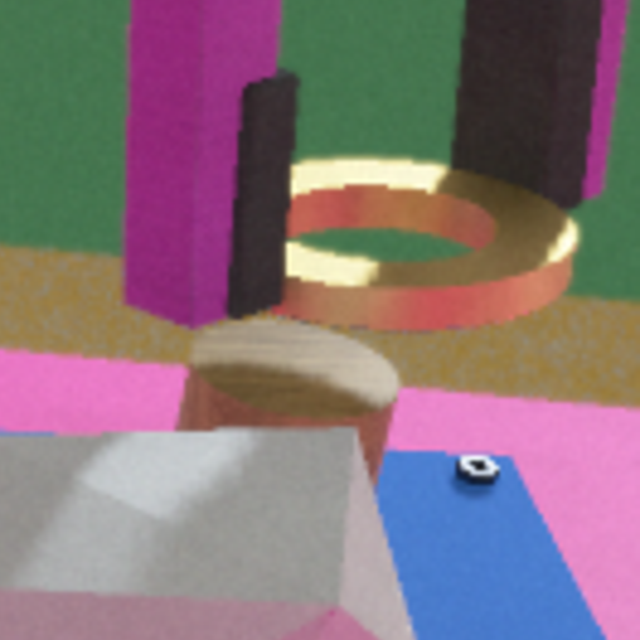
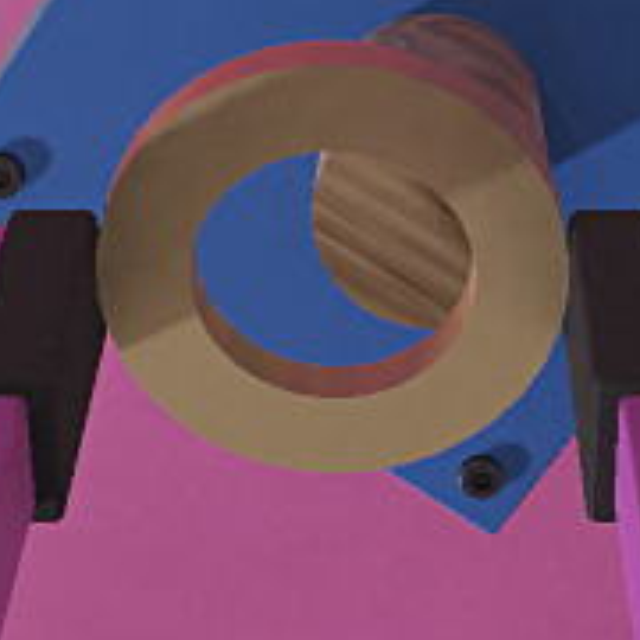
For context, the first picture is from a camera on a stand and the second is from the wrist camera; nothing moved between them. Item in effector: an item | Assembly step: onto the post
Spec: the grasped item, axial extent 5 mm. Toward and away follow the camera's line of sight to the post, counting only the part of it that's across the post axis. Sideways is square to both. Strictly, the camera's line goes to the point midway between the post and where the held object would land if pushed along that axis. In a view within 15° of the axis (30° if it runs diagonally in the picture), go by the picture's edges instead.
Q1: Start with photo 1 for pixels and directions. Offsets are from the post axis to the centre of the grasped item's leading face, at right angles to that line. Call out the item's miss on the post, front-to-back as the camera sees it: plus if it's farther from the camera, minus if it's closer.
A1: +6 mm

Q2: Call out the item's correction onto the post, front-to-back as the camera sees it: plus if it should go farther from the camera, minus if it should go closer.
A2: -6 mm

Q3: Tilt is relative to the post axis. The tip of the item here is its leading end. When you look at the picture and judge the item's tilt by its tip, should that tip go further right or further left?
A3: The tip should go further left.

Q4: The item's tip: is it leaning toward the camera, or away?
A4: toward

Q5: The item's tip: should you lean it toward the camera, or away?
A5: away

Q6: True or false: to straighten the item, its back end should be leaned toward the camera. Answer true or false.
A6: true

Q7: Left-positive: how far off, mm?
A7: -6 mm

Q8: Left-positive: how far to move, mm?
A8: 6 mm

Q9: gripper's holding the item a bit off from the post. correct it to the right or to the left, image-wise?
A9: to the left
